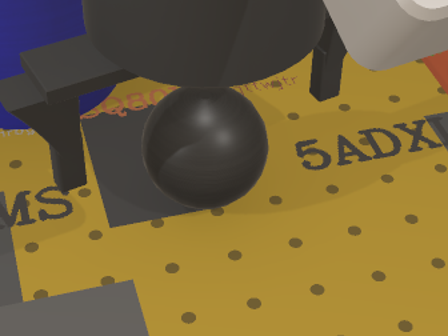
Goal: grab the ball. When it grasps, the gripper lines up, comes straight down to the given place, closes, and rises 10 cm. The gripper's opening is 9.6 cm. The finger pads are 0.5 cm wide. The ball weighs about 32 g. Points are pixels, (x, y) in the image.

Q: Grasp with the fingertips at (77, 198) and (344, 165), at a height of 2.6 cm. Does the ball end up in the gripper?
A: No.
